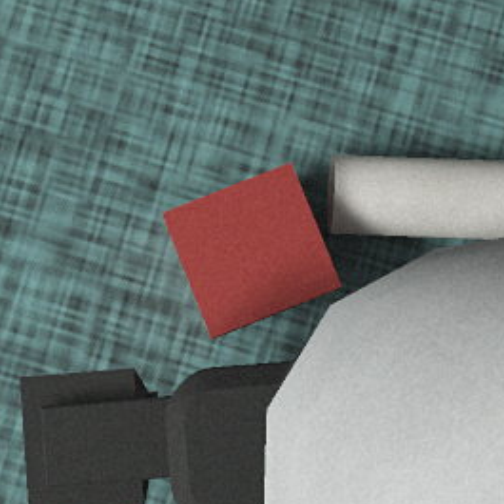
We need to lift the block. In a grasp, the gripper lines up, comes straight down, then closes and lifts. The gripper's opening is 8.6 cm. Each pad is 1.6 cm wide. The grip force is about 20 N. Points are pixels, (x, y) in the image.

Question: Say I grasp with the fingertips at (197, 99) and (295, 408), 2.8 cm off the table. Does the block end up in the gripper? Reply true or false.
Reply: true
